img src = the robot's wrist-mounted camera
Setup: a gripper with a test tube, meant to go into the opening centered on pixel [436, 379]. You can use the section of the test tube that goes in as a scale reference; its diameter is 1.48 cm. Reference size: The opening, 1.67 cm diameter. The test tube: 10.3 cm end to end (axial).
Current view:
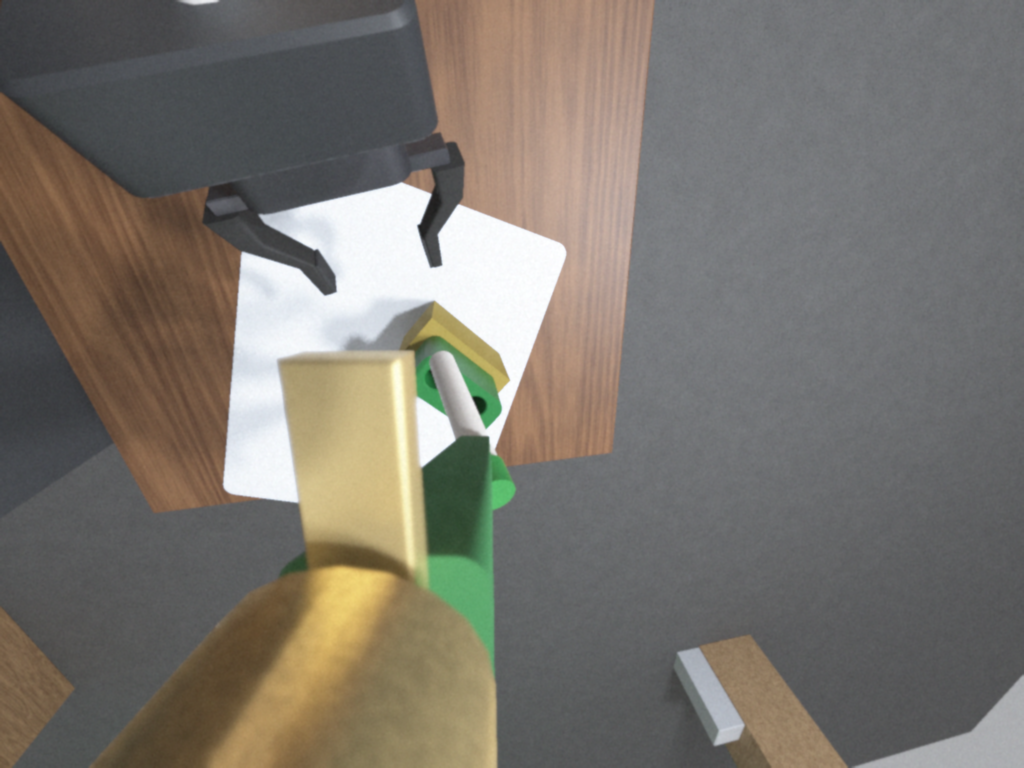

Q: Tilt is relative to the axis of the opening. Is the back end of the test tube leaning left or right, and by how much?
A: Right, 13°
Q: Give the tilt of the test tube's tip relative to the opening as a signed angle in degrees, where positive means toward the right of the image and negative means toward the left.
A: -13°
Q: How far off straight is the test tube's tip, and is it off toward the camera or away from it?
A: 11°, toward the camera
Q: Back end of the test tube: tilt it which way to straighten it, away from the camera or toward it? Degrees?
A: Toward the camera, 11°
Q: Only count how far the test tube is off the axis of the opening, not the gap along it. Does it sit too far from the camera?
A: No.
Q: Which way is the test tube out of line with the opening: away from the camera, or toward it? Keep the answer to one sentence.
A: It is out of line toward the camera.
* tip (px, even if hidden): (441,360)
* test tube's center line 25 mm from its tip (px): (450,383)
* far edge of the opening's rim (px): (436,389)
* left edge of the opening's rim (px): (424,378)
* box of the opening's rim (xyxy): [424, 368, 448, 389]
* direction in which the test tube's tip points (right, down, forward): [-0.36, -0.55, 0.75]
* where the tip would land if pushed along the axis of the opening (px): (441,345)
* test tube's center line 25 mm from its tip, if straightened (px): (440,376)
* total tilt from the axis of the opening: 16°
